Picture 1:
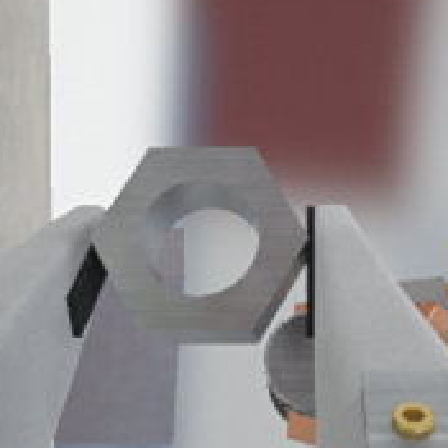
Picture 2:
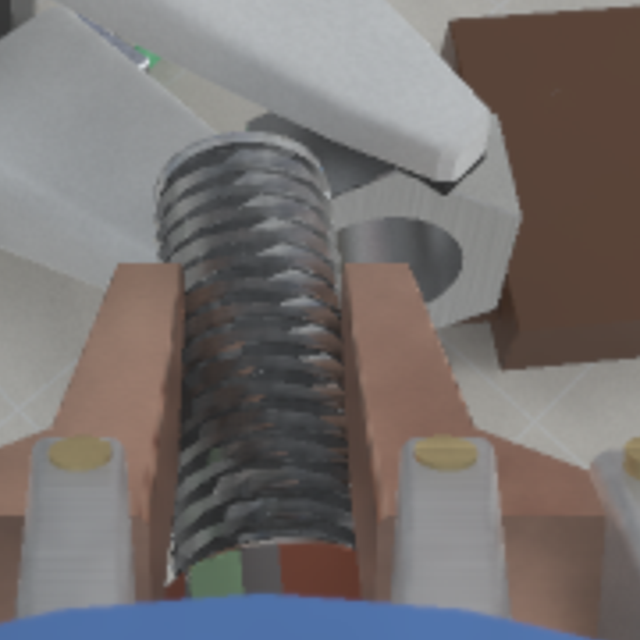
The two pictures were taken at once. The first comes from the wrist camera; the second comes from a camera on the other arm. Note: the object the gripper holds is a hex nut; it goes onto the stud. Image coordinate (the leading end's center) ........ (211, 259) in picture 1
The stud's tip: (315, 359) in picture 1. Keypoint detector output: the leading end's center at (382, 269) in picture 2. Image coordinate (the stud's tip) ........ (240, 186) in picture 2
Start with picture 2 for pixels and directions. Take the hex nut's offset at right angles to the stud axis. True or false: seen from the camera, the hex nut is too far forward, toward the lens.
False
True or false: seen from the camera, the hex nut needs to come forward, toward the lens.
True
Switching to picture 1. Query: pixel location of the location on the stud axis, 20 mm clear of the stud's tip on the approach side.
(316, 346)
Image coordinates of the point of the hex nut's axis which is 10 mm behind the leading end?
(204, 246)
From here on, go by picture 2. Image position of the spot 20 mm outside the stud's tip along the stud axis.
(229, 60)
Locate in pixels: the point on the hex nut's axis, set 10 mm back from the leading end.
(372, 207)
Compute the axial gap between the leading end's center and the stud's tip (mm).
3 mm
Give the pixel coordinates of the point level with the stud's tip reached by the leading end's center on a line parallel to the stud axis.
(385, 287)
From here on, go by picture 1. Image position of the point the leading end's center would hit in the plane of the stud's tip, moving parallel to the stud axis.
(212, 263)
